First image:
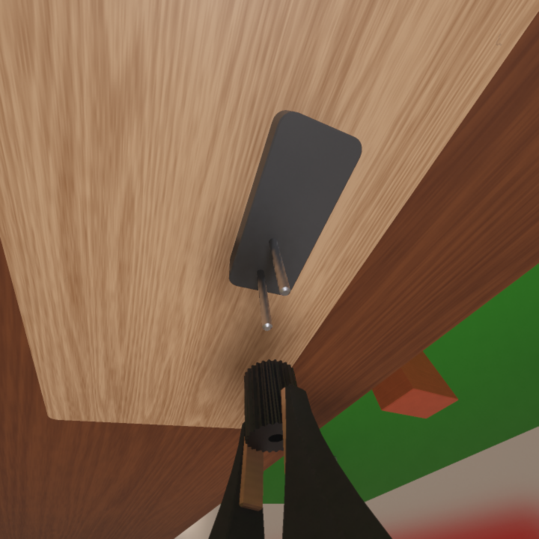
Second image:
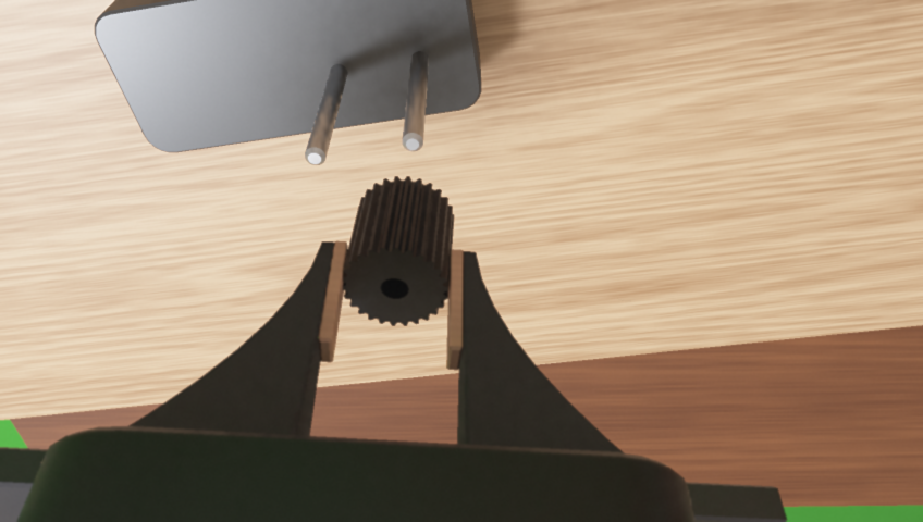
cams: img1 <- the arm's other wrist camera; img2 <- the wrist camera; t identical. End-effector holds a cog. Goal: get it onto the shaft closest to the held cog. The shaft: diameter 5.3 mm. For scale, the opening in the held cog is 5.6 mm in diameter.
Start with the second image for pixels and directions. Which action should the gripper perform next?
Swing the cog's rear end 2° right and 2° to the near side, pivoting on its leading end. Shift the cog 2 mm to the near side. Then push it straight on.
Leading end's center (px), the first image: (269, 375)
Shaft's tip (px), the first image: (267, 328)
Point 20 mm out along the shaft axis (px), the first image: (272, 363)
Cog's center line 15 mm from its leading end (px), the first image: (273, 412)
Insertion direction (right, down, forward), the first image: [-0.10, -0.57, 0.81]
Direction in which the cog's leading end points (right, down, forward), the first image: [-0.09, -0.53, 0.84]
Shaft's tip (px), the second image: (412, 144)
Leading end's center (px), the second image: (406, 215)
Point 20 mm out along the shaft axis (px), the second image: (408, 190)
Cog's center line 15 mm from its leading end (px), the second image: (399, 261)
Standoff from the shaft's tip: 26 mm
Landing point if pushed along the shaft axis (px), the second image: (411, 152)
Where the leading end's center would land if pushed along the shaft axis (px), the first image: (263, 327)
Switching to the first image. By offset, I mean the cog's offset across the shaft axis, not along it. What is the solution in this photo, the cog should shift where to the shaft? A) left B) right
B
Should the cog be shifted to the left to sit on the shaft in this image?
No
